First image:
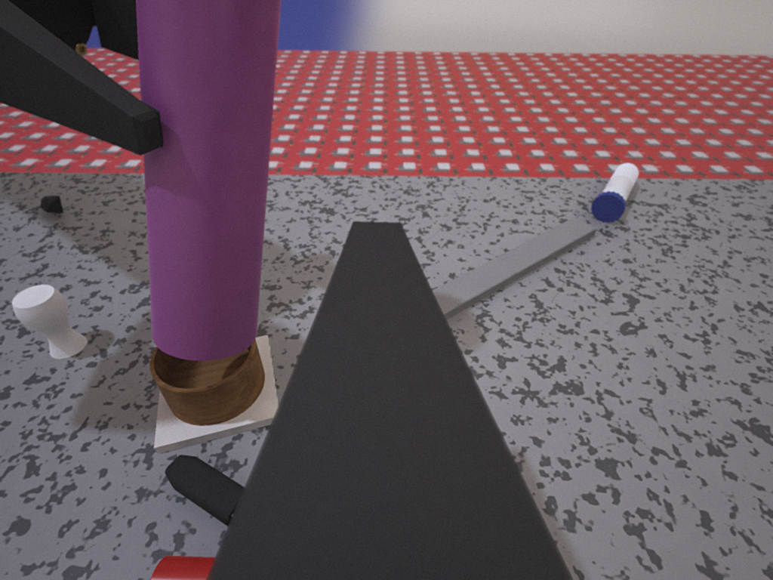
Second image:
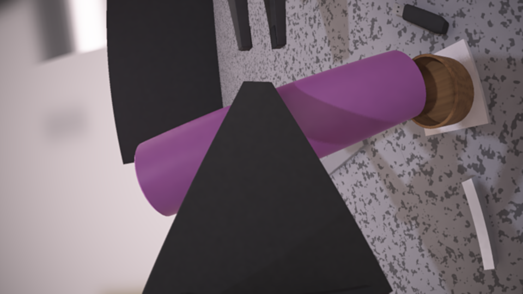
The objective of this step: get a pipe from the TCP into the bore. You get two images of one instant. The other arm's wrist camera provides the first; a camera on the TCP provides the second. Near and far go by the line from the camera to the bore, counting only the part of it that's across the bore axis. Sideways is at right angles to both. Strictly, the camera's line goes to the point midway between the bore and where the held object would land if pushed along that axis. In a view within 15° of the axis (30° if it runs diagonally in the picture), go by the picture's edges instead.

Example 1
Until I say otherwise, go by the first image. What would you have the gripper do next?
Tilt the pipe's rear end 16.7° left and 7.5° towards the camera, pivoting on its tip. Shift the pipe 4 mm left and 7 mm away from the camera. Then push it straight in.
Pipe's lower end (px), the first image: [206, 331]
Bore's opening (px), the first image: [203, 350]
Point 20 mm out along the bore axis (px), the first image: [190, 317]
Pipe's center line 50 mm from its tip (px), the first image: [208, 213]
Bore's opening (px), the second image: [426, 91]
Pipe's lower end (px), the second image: [401, 84]
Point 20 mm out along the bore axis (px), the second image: [406, 91]
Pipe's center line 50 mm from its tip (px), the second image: [324, 113]
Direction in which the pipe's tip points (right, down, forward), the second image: [0.93, -0.36, 0.03]
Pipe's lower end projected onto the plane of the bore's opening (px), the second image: [417, 84]
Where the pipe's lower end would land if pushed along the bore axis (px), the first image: [216, 357]
